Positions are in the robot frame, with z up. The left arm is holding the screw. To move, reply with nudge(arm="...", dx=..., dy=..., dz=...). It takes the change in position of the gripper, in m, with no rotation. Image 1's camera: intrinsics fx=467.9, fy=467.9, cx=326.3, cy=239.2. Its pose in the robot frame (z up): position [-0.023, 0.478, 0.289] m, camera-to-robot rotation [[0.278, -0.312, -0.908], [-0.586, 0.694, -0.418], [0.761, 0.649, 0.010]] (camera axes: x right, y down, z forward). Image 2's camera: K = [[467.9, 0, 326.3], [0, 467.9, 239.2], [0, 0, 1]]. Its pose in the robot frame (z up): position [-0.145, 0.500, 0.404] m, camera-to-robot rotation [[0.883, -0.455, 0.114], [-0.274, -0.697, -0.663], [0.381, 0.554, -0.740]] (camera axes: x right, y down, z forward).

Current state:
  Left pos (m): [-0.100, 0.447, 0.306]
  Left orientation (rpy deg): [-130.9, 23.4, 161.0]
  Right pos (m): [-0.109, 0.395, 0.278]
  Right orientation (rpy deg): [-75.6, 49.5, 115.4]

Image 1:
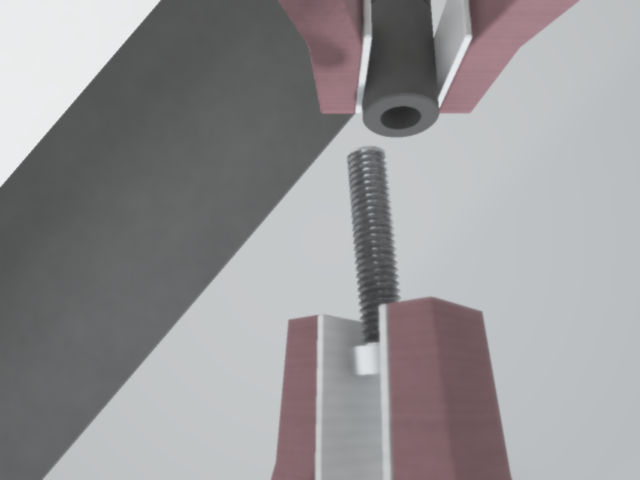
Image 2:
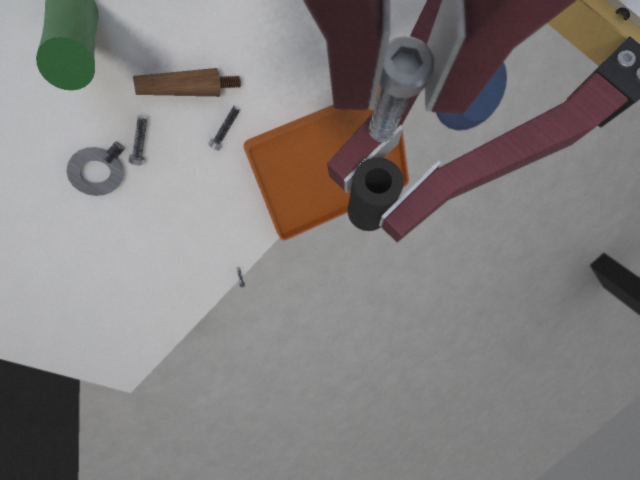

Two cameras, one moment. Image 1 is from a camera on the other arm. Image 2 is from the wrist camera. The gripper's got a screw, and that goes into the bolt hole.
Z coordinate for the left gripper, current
0.306 m

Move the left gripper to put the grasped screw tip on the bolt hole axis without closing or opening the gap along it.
nudge(arm="left", dx=-0.005, dy=-0.006, dz=0.008)

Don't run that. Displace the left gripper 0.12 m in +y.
nudge(arm="left", dx=0.000, dy=0.120, dz=0.000)
